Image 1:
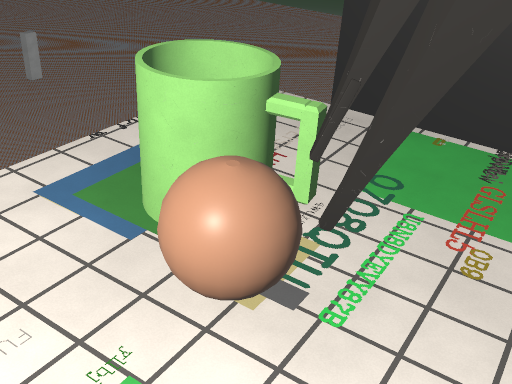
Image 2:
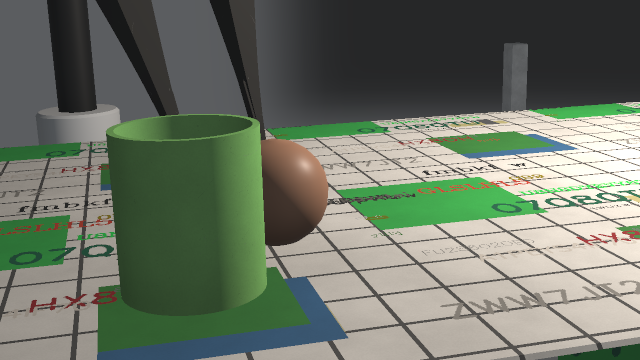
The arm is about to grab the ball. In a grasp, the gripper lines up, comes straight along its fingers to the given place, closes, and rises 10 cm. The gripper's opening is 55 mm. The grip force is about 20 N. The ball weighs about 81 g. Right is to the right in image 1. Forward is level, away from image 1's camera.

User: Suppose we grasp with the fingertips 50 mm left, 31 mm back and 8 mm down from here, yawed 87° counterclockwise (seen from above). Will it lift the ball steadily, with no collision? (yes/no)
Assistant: no
